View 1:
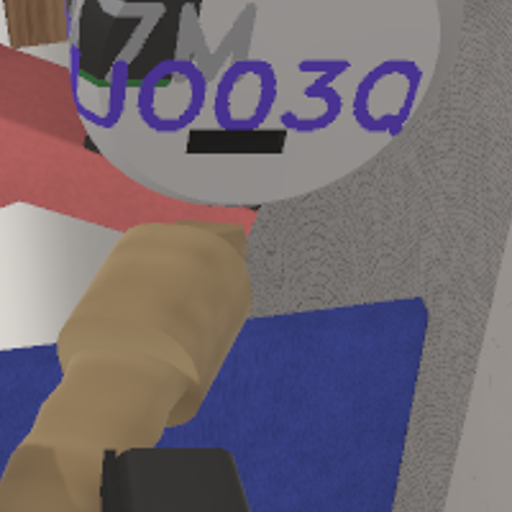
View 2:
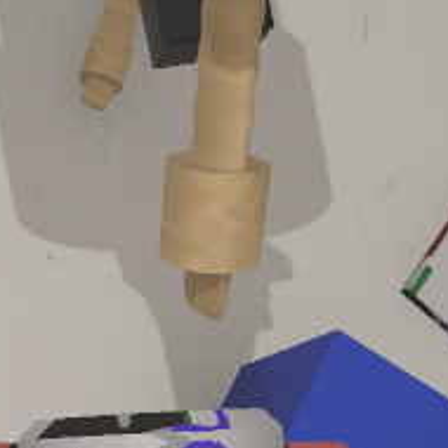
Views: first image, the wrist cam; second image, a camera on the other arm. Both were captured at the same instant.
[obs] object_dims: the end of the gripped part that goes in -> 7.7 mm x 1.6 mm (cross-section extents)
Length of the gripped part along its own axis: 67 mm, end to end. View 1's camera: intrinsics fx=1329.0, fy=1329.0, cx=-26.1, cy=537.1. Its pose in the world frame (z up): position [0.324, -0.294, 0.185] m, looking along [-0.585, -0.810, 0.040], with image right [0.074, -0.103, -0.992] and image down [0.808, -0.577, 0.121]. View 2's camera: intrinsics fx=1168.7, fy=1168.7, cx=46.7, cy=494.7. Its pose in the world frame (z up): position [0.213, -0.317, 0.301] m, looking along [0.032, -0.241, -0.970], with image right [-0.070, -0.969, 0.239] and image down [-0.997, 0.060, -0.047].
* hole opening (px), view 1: x=236, y=141
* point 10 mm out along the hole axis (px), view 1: x=249, y=215
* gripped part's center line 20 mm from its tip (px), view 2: x=219, y=147
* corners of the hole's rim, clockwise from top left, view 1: x=189, y=129, x=287, y=129, x=282, y=153, x=185, y=153
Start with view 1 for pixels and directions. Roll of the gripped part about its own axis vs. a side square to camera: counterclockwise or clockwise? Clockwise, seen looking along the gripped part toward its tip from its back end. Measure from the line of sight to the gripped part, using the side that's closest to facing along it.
counterclockwise
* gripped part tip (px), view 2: x=203, y=312
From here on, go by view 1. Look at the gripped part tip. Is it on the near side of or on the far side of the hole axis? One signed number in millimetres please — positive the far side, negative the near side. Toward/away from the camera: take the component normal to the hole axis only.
-1.6
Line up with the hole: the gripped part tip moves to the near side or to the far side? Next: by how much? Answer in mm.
1.6 mm to the far side
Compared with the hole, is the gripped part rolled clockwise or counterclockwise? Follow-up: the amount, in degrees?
16 degrees counterclockwise
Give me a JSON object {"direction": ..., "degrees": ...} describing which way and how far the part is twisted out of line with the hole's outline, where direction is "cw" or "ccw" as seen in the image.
{"direction": "ccw", "degrees": 16}
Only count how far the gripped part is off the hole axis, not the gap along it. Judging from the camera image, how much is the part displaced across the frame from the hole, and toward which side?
3.2 mm toward the left
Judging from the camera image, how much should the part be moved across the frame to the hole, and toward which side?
3.2 mm toward the right
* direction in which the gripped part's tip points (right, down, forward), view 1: [0.45, -0.73, 0.51]
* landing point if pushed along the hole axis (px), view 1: x=198, y=135
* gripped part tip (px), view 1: x=212, y=227
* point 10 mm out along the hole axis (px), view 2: x=201, y=333
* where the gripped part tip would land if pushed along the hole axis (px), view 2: x=208, y=411
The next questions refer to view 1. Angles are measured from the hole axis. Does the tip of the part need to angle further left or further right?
Further left
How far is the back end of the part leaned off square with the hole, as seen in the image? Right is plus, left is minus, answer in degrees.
-26°
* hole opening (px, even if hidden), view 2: x=205, y=412
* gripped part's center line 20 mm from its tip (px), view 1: x=119, y=387
